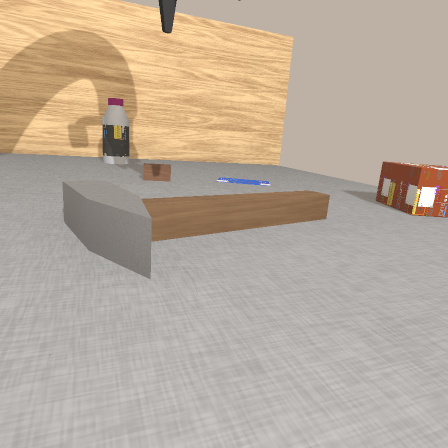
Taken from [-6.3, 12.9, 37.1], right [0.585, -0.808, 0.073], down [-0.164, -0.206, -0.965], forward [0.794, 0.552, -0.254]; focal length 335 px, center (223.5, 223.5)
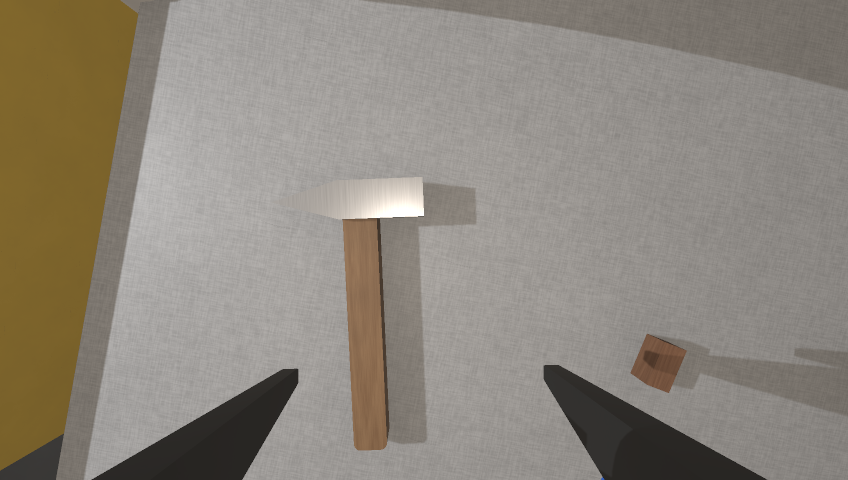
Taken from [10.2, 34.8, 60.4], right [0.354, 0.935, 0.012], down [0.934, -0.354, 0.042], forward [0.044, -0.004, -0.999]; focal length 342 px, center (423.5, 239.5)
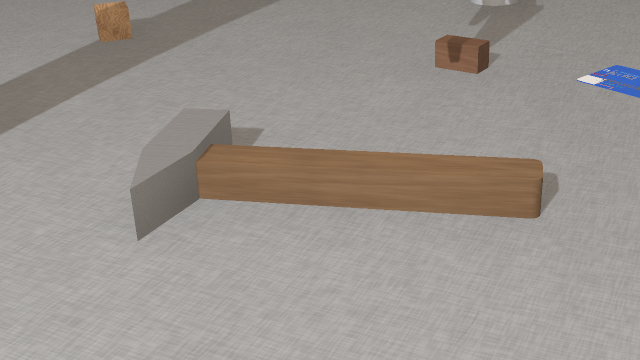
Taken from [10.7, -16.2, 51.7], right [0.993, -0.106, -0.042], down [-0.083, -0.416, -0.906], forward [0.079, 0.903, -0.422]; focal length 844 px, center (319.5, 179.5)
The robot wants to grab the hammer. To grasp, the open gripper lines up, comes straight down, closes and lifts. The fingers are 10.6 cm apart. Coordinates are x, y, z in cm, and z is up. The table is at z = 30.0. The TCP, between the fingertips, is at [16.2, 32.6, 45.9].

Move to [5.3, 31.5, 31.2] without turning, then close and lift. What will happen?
It slips out as the fingers close.

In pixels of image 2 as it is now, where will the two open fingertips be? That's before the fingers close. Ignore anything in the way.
[300, 186] and [425, 185]

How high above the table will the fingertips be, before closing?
1.2 cm
